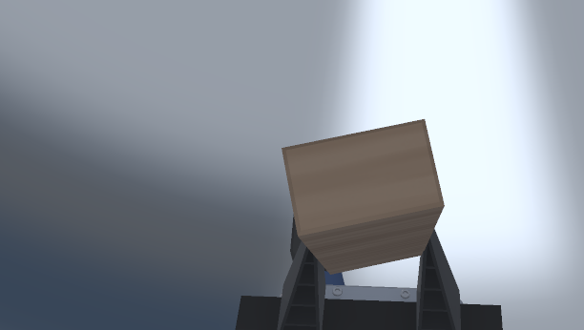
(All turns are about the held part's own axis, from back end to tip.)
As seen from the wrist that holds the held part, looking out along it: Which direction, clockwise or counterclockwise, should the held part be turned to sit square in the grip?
counterclockwise

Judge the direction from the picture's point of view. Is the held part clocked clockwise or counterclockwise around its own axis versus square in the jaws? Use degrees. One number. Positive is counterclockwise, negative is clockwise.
14
